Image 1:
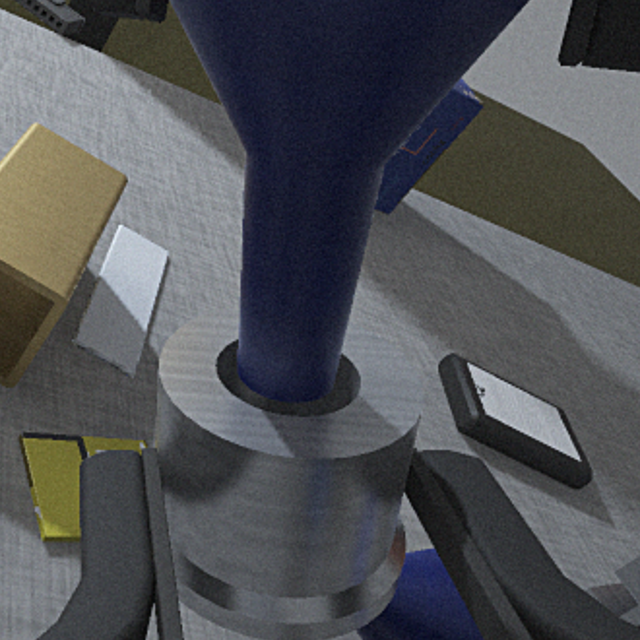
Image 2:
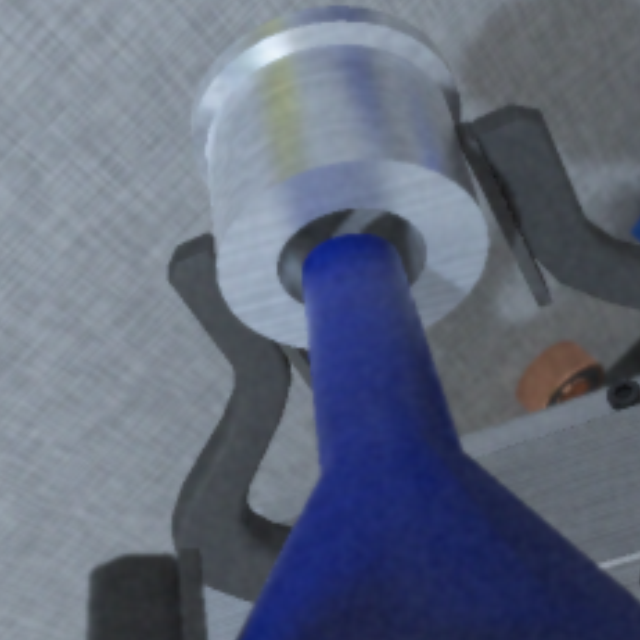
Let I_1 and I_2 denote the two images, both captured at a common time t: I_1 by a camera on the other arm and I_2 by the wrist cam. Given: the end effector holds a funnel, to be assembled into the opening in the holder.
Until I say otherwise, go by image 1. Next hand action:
It's lined up and straight, so guide it straight in.
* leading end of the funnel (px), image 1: [285, 373]
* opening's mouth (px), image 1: [287, 371]
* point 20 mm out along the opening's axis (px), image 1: [310, 192]
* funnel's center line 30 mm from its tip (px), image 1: [323, 84]
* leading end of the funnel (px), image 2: [351, 268]
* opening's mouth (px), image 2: [351, 262]
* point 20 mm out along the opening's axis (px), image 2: [385, 431]
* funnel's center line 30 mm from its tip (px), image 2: [407, 539]
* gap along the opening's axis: 0.2 mm
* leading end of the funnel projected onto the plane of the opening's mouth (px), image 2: [350, 267]
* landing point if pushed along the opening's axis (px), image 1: [285, 374]
